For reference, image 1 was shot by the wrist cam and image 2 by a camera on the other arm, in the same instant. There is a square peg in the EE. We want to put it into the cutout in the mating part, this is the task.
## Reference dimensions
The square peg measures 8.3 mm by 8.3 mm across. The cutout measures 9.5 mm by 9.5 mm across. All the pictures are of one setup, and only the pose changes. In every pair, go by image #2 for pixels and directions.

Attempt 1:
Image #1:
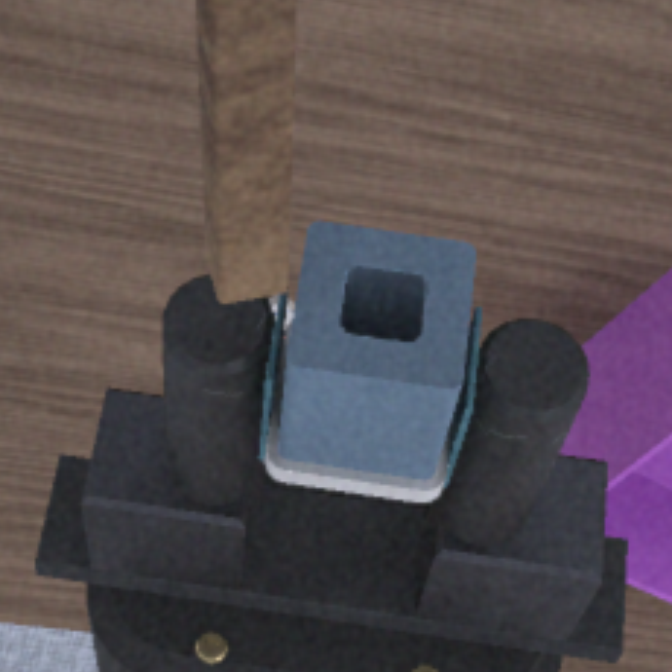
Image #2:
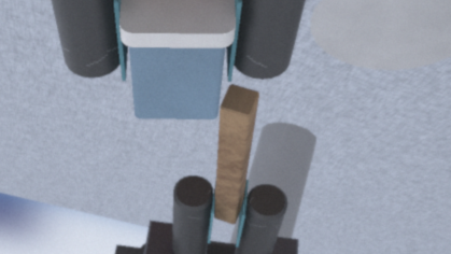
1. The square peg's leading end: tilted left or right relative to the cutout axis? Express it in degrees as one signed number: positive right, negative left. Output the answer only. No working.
-2
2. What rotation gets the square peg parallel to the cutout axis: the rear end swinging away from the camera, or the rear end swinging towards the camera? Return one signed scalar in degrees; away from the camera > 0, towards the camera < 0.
-6
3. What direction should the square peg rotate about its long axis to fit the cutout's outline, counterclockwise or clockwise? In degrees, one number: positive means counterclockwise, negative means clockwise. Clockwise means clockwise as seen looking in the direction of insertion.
-21
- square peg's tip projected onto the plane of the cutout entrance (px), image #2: (241, 90)

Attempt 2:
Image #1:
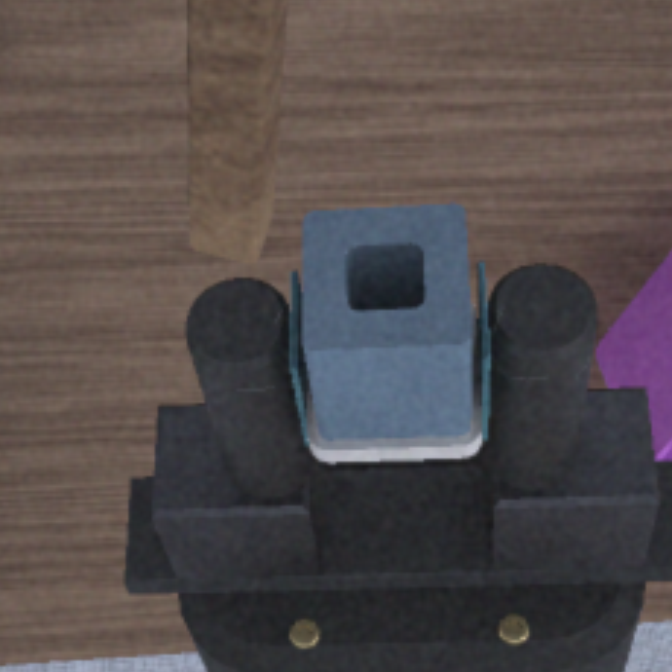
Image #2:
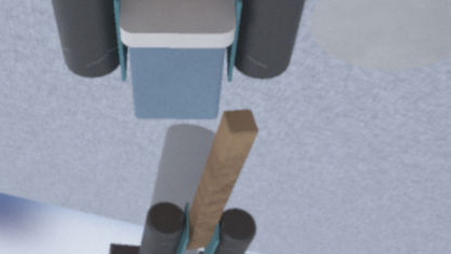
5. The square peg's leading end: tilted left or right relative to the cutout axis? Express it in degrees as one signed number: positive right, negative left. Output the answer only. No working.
+8
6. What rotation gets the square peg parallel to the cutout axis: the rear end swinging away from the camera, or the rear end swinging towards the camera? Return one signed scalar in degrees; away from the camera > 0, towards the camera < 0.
+1
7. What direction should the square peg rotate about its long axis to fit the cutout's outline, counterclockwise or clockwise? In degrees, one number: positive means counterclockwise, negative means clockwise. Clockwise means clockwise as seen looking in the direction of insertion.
+14
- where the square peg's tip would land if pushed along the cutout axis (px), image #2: (246, 89)

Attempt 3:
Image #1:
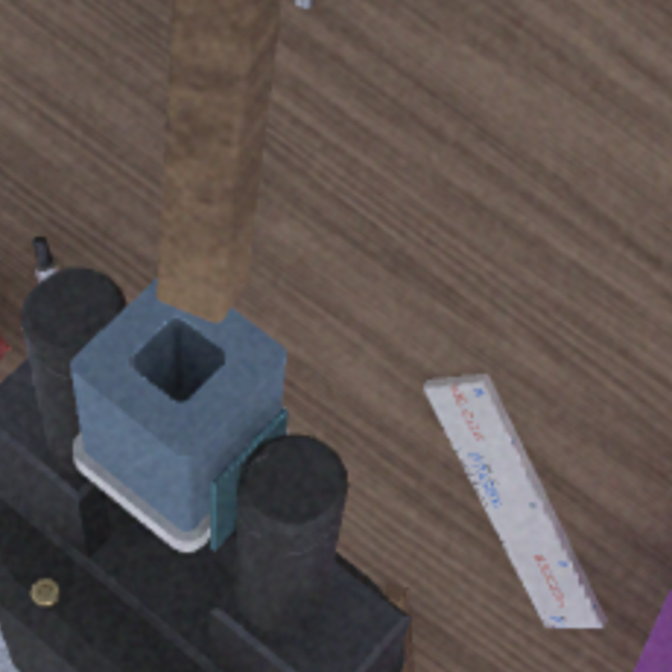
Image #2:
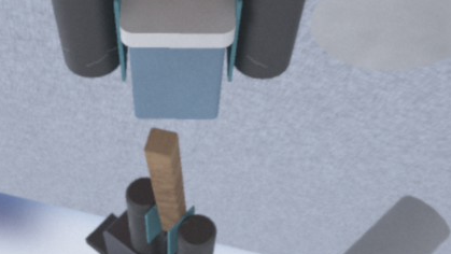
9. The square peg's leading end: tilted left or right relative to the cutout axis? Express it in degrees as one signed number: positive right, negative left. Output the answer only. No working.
-4
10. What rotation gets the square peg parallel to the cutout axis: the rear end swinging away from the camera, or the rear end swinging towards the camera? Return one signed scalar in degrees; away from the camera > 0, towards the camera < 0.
-9
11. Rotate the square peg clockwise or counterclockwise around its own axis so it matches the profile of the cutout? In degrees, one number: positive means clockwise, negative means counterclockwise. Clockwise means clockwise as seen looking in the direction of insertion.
+16
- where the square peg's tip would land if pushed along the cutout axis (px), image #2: (159, 87)

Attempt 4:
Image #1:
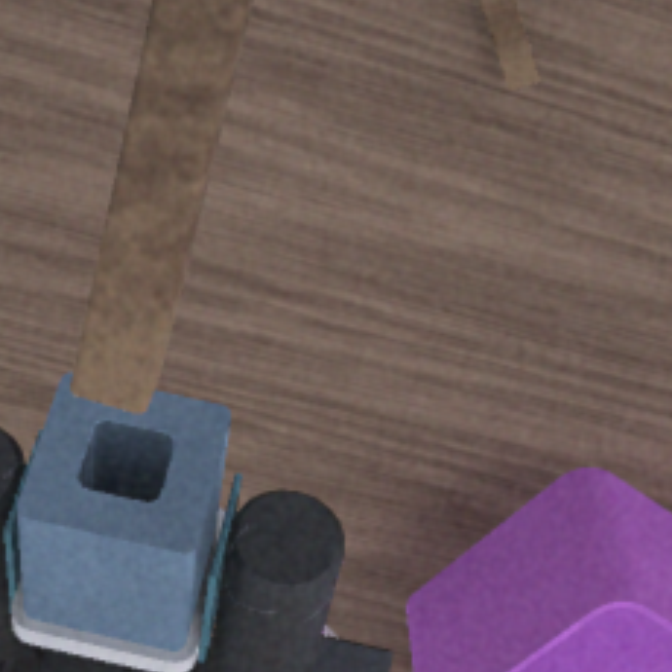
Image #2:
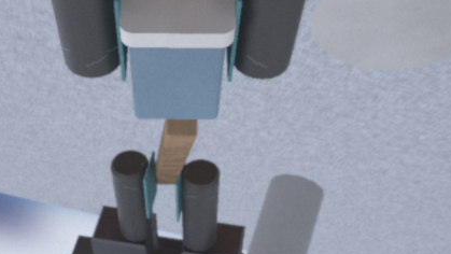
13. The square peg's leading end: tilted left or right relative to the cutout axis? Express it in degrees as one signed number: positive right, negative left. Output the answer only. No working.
+5
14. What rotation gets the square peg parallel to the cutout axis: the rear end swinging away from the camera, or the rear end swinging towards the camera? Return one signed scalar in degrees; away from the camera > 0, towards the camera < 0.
-22
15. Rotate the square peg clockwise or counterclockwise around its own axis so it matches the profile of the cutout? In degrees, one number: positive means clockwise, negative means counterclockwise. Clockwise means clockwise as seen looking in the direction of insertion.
-1
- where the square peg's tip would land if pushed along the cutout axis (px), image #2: (183, 87)

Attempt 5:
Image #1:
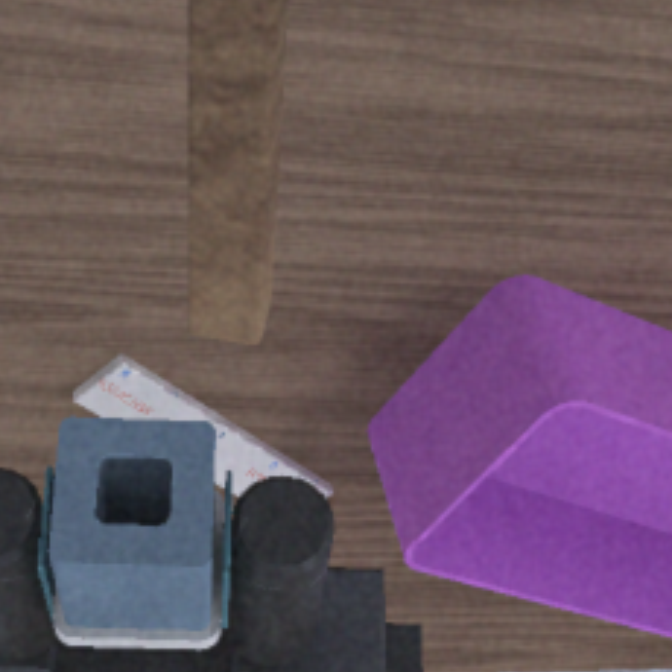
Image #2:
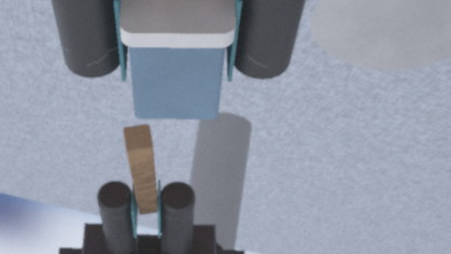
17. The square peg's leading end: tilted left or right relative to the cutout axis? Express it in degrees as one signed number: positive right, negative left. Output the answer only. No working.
-1
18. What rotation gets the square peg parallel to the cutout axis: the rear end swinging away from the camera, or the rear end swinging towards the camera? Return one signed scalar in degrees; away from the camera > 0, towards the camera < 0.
-14
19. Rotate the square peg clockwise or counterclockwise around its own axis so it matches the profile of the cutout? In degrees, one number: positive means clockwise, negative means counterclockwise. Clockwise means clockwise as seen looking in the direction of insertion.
-10
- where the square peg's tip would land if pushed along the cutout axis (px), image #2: (131, 62)
